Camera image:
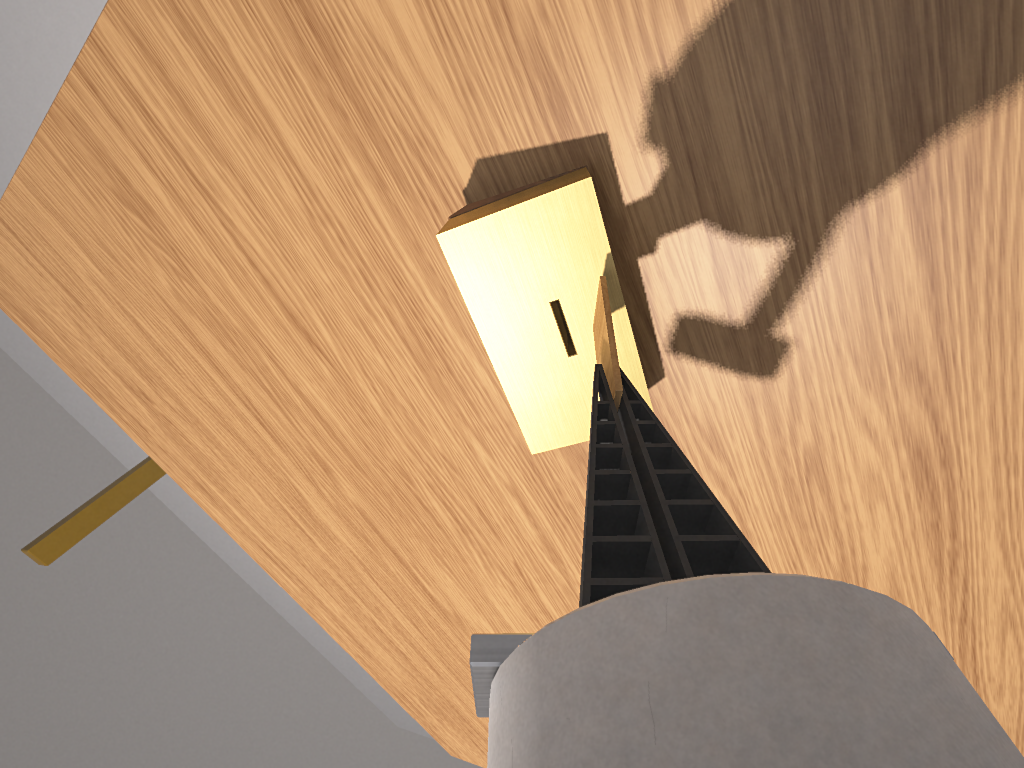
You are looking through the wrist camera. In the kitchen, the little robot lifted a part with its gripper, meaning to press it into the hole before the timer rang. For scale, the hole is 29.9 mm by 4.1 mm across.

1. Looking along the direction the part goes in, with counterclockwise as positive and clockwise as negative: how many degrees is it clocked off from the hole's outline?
-20°
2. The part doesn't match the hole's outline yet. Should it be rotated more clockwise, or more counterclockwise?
It should be rotated more counterclockwise.
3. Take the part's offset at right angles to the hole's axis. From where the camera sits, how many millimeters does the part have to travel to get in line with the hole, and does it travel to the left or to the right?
17.6 mm, to the left
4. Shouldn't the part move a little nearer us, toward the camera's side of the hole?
No
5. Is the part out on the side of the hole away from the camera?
No
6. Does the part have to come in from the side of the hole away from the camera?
No
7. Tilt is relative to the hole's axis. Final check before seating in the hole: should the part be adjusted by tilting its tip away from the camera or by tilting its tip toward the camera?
It should be adjusted by tilting its tip 16° away from the camera.
